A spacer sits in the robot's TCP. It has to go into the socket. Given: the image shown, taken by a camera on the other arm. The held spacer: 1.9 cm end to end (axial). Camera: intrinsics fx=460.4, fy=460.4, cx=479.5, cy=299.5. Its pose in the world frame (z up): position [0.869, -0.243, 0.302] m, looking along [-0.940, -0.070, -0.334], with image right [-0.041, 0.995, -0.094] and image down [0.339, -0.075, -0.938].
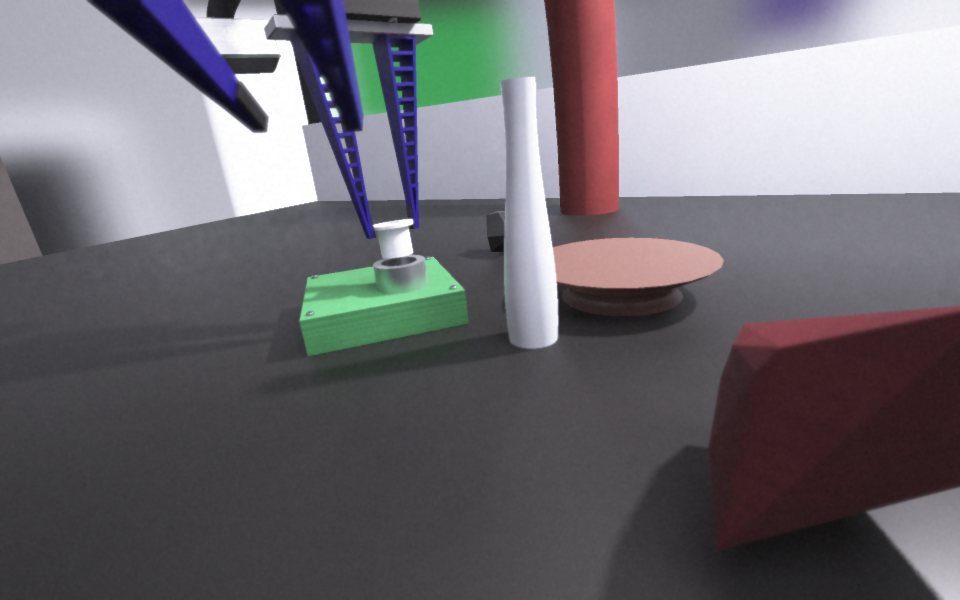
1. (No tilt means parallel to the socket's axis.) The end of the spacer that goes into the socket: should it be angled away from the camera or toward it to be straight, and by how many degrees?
Away from the camera, 4°
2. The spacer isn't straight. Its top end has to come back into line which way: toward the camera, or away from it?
toward
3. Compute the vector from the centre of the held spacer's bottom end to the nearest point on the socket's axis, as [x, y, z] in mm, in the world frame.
[1.9, 0.7, 0.0]
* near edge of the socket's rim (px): x=399, y=265
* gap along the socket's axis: 4 mm
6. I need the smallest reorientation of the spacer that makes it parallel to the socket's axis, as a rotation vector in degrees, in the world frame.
[-3, 3, 0]
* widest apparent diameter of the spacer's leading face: 31 px
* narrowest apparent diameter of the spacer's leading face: 5 px
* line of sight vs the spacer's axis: 81 degrees
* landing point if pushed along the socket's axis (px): x=398, y=260
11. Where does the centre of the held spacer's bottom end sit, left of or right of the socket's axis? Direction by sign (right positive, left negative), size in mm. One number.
0
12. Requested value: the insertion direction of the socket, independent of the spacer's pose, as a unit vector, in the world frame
[0.00, 0.00, -1.00]
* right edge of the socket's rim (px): x=416, y=258
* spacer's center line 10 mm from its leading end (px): x=394, y=238
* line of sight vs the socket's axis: 76 degrees
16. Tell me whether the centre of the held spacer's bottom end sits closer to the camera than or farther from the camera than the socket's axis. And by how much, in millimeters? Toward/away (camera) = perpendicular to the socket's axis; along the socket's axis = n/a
Unclear from this view: somewhere between 1 mm closer and 10 mm farther. A closer look or another angle would help.
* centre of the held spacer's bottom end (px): x=397, y=254
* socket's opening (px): x=399, y=261
